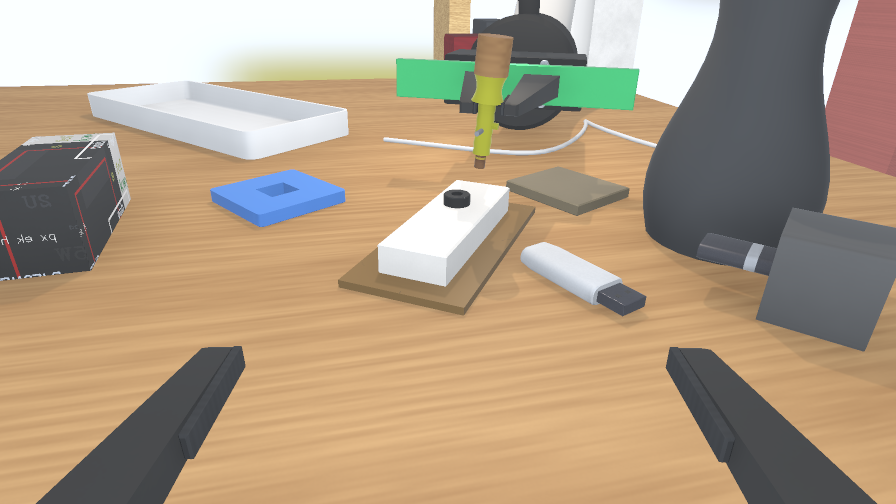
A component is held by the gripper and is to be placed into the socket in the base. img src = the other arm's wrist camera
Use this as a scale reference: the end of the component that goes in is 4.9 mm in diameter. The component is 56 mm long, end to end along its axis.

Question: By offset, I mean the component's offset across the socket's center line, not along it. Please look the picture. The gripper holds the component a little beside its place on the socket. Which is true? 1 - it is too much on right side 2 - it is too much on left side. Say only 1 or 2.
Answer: 1
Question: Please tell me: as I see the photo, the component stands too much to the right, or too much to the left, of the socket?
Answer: Too much to the right
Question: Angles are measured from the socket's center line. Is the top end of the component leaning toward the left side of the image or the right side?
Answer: Right side
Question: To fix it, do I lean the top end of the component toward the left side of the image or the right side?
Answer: Left side
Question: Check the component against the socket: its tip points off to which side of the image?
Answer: Left
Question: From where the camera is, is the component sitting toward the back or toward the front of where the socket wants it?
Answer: back
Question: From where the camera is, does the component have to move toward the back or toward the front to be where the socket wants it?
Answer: front
